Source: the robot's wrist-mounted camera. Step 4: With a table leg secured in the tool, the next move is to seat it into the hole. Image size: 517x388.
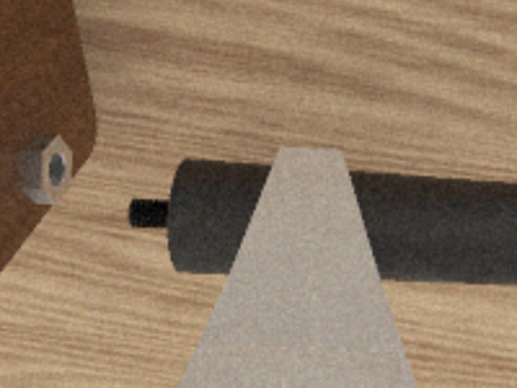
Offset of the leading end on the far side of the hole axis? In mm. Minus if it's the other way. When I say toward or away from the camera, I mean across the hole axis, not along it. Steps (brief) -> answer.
Leading end at (133, 212), hole at (57, 169)
Gap along the axis ≈ 18.3 mm
Pushed straight in, it lands at (66, 208)
Its miss has a component of 10.8 px further from the camera
Scale that way ≈ 1.78 px/mm
Offset = 10.8 / 1.78 = 6.1 mm
Final answer: 6.1

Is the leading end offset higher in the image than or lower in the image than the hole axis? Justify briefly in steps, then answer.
Leading end at (133, 212), hole at (57, 169)
Gap along the axis ≈ 18.3 mm
Pushed straight in, it lands at (66, 208)
Its miss has a component of 38.6 px toward the bottom of the picture
Scale that way ≈ 3.81 px/mm
Offset = 38.6 / 3.81 = 10.1 mm
Final answer: lower

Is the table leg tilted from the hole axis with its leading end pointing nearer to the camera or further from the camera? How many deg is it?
0 deg
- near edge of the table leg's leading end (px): (127, 212)
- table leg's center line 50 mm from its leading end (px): (321, 223)
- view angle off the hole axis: 64 deg
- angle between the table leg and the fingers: 85 deg
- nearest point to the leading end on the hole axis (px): (126, 173)
